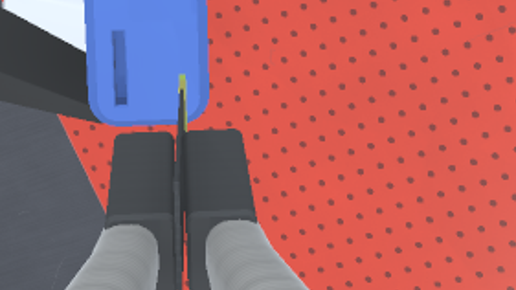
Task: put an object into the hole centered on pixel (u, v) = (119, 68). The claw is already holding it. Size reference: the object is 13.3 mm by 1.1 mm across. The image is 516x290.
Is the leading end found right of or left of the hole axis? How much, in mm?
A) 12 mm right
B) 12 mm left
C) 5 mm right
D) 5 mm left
A
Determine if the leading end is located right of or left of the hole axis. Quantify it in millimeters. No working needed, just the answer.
right, 12 mm
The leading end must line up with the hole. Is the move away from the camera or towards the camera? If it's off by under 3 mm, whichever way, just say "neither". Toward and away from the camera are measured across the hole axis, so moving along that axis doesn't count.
neither
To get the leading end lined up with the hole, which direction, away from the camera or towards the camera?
towards
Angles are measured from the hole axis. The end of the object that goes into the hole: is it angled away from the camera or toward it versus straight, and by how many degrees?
Away from the camera, 8°
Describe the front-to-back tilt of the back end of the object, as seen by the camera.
Leaning toward the camera
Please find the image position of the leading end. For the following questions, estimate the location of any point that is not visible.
[183, 113]
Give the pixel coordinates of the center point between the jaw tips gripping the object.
[179, 165]
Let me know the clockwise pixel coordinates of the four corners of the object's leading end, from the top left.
[179, 74], [185, 74], [188, 152], [181, 152]
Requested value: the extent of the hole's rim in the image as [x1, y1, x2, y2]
[112, 31, 126, 105]
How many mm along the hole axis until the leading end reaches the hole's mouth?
16 mm
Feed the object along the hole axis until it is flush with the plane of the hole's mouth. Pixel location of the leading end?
[182, 78]
